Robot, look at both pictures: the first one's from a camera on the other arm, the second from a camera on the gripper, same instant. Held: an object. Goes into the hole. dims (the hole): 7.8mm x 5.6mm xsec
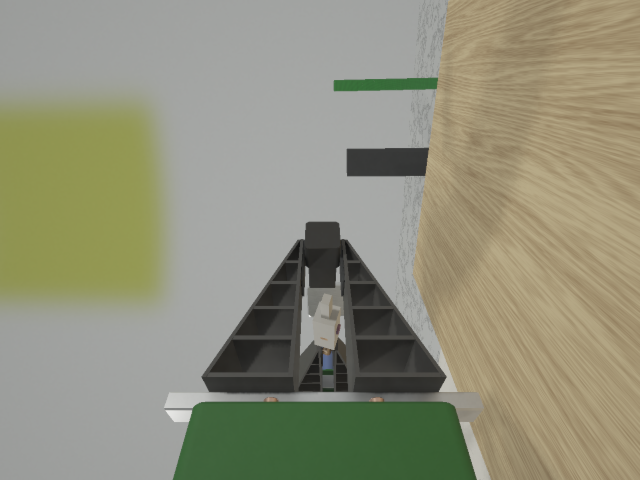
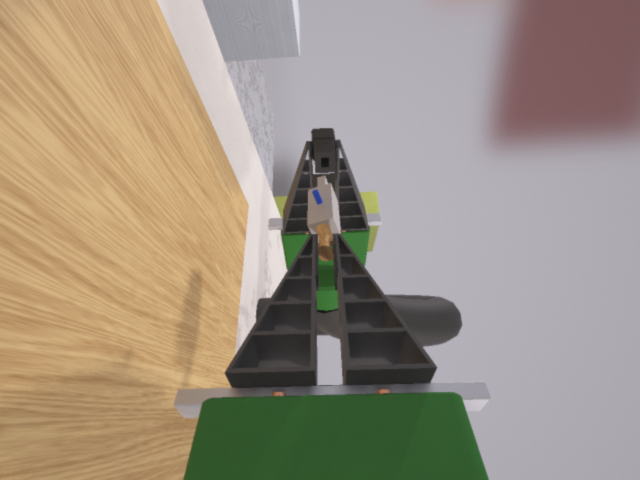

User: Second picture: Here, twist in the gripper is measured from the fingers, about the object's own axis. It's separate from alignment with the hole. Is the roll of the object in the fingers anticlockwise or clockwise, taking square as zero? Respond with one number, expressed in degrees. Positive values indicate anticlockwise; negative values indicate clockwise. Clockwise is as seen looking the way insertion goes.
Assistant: +18

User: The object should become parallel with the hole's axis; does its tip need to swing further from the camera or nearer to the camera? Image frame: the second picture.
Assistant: Nearer

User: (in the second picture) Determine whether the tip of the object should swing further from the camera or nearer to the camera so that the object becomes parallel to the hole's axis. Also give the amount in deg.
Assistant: Nearer, 2°

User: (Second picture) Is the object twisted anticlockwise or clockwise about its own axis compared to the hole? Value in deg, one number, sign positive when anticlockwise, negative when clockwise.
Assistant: +18

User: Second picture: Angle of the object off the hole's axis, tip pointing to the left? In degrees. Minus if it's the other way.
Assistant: -1

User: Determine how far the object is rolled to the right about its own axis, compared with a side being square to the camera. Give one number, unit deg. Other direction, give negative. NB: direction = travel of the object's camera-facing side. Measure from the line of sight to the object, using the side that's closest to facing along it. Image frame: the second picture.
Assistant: -17

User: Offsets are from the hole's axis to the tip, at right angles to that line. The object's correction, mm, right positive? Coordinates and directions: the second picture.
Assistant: 3 mm

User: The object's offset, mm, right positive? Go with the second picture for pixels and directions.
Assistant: -3 mm

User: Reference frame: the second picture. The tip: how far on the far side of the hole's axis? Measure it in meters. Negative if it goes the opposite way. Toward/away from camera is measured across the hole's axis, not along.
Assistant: +0.002

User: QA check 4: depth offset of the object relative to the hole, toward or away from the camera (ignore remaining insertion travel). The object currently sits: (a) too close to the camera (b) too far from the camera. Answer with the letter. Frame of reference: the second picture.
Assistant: b

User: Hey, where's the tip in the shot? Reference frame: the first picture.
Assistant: x=326, y=299

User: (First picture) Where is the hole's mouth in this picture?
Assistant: x=322, y=276

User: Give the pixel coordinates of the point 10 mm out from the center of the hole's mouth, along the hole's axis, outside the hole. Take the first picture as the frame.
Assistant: x=322, y=286

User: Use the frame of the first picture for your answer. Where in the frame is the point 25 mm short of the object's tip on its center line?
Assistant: x=326, y=319

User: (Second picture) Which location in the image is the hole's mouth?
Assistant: x=325, y=162

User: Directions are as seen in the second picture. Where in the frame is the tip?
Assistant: x=322, y=181

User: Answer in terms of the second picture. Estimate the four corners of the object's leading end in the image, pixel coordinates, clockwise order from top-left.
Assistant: x=317, y=177, x=324, y=175, x=328, y=184, x=320, y=186

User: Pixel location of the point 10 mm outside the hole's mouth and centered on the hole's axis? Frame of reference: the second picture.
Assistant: x=325, y=170

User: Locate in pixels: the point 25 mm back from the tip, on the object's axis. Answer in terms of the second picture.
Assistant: x=323, y=202

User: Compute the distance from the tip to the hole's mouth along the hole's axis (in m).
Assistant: 0.019 m

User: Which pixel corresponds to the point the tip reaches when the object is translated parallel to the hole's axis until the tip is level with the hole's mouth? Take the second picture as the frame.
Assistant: x=321, y=165

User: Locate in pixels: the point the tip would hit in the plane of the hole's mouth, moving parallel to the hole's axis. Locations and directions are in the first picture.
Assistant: x=326, y=279

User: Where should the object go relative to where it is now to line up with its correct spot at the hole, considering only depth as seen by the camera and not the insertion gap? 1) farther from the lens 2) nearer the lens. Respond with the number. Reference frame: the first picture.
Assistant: 1

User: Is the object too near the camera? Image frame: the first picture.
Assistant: Yes
